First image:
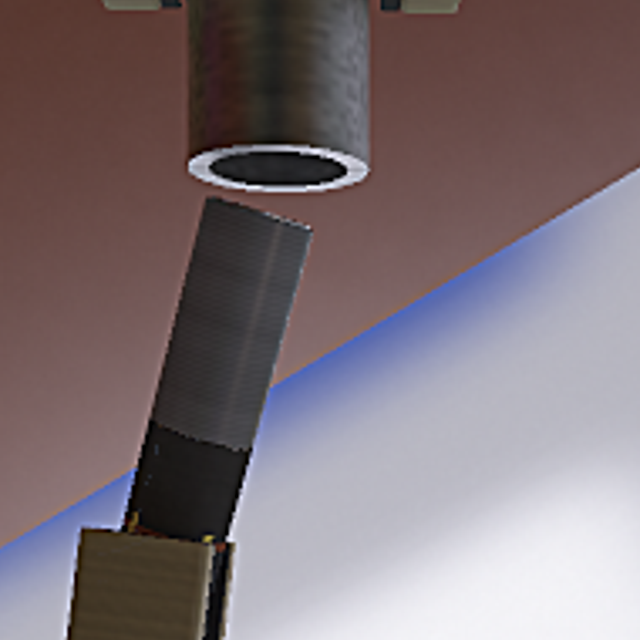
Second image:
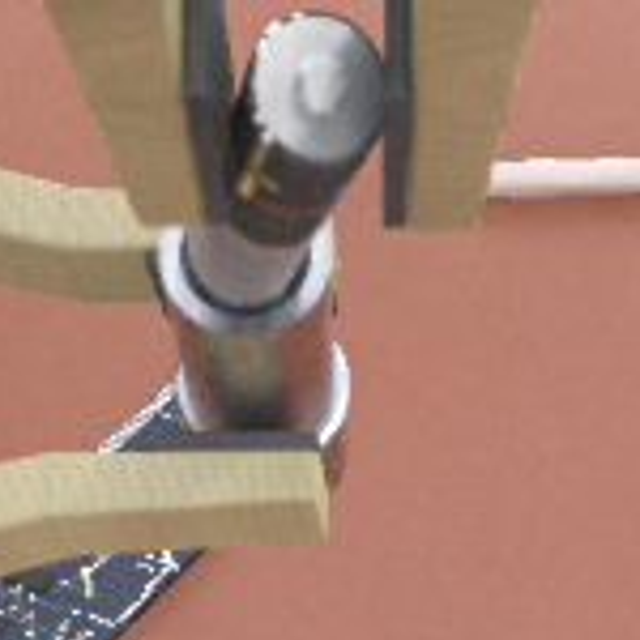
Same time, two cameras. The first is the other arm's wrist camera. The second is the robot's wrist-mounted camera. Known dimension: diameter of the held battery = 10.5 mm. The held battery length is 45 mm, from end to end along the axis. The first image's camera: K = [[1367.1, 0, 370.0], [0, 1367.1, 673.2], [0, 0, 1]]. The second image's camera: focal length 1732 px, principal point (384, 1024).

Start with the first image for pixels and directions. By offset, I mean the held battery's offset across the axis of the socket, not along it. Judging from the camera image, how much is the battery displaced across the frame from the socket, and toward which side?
1.7 mm toward the left

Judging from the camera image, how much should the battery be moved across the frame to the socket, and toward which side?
1.7 mm toward the right

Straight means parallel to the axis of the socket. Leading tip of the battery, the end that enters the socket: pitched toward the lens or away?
Toward the lens

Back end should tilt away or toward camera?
toward

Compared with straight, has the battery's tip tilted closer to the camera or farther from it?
Closer to the camera.

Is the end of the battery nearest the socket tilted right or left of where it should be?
right

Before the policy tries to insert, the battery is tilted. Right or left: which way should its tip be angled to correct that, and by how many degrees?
Left, 16 degrees

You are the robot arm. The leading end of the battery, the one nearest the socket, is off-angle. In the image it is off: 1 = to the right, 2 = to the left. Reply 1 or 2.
1
